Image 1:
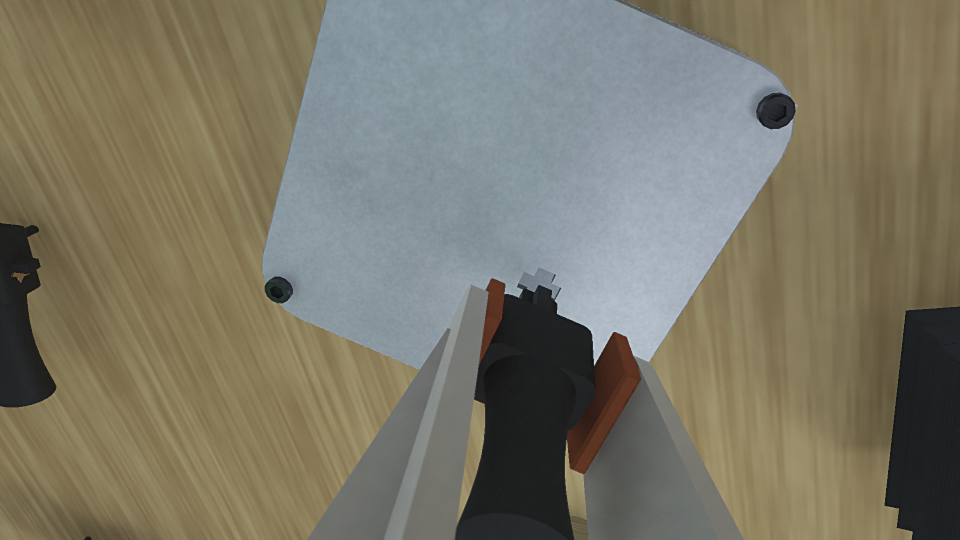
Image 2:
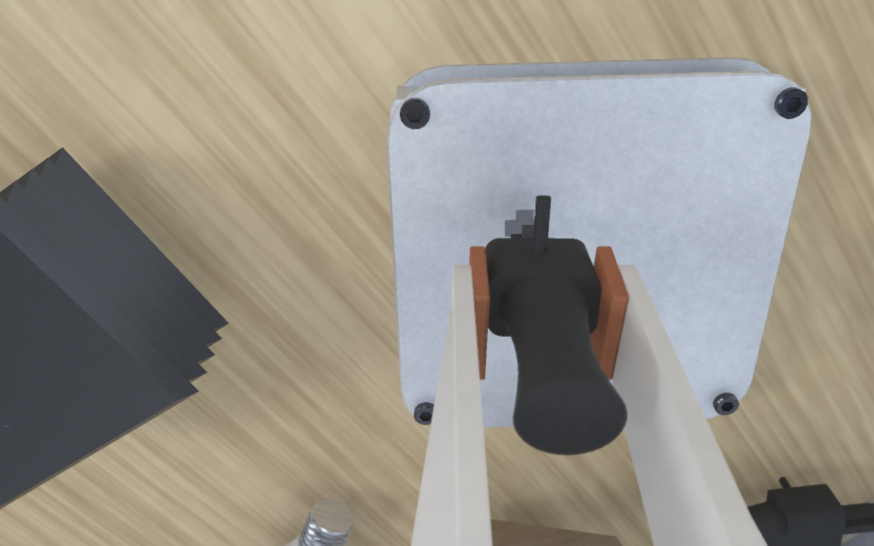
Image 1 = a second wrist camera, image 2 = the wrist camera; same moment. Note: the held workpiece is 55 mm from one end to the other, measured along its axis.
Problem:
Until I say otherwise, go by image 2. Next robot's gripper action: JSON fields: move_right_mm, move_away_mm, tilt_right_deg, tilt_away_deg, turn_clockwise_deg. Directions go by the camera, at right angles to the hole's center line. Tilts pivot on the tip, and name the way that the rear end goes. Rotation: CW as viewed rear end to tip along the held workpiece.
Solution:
{"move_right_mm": 0.1, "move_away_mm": -0.1, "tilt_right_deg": 2, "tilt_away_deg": 2, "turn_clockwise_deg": -1}
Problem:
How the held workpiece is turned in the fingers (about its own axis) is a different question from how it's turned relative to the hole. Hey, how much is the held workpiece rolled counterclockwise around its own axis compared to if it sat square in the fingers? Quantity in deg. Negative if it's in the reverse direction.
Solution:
0
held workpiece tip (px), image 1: x=537, y=299
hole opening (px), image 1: x=538, y=287
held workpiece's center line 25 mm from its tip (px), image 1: x=530, y=383
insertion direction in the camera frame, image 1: [0.16, -0.42, 0.89]
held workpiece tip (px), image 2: x=527, y=239
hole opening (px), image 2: x=524, y=227
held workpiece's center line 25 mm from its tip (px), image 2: x=542, y=302
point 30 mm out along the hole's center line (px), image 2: x=549, y=304
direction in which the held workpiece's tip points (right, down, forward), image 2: [0.02, -0.45, 0.89]
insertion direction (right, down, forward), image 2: [-0.02, -0.47, 0.88]
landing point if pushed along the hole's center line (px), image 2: x=524, y=228
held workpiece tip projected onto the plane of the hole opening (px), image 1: x=539, y=287
